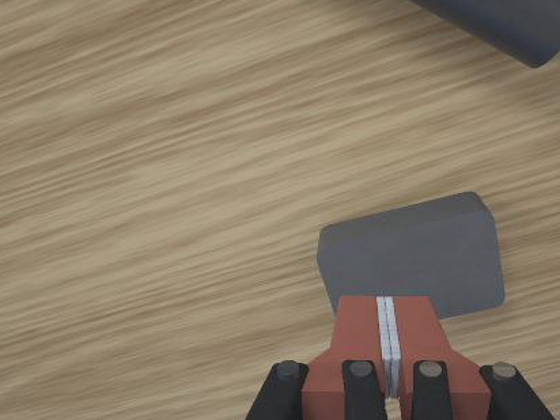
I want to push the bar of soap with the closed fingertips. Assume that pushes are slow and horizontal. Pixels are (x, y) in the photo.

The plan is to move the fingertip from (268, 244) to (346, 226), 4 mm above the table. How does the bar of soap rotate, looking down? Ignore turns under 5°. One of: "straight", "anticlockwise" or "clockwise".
clockwise
